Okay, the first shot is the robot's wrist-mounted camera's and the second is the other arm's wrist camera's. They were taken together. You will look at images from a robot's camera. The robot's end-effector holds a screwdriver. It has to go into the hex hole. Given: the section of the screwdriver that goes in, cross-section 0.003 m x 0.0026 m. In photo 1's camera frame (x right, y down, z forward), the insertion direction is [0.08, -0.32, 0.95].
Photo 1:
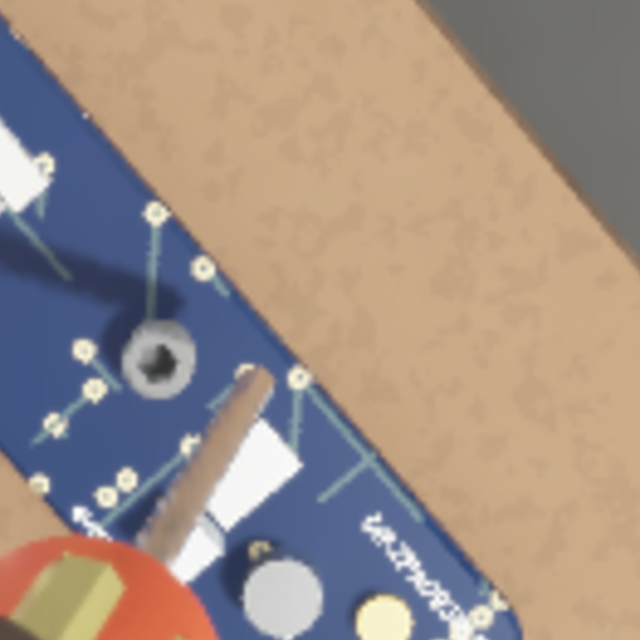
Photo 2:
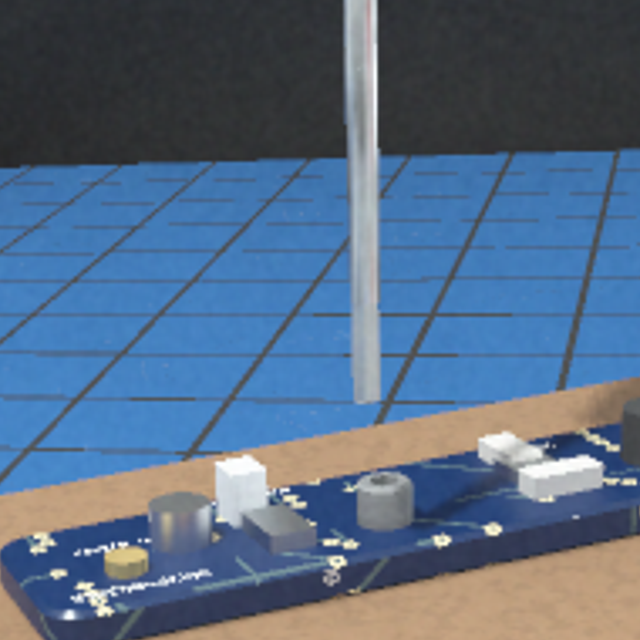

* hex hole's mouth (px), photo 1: (157, 364)
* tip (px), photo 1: (256, 383)
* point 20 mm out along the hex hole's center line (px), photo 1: (145, 411)
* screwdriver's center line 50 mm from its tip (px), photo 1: (154, 553)
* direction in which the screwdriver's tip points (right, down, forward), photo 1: [0.19, -0.34, 0.92]
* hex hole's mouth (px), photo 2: (384, 480)
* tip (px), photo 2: (367, 401)
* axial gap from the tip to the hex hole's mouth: 11 mm
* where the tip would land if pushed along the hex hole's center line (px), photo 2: (368, 508)
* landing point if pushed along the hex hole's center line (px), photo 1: (259, 356)
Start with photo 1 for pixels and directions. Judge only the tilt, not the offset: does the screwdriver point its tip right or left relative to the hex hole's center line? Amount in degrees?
right, 6 deg
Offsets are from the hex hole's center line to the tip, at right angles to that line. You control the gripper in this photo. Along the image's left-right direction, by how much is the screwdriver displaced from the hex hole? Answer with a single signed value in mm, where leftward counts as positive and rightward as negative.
-8 mm
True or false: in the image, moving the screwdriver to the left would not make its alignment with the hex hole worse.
True
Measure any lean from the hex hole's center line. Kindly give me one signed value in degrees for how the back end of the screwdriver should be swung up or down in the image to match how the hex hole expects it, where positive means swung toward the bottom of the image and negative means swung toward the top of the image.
-2°
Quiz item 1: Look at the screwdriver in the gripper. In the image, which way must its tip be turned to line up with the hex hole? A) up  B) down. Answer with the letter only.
B
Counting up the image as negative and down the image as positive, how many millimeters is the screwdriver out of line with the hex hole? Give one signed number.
-1 mm
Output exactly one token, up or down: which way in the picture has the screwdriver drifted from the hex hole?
up
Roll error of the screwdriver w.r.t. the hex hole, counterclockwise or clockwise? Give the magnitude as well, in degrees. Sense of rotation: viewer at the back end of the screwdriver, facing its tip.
Hard to tell from this view: probably between 26 deg clockwise and 5 deg counterclockwise. A closer look or another angle would help.
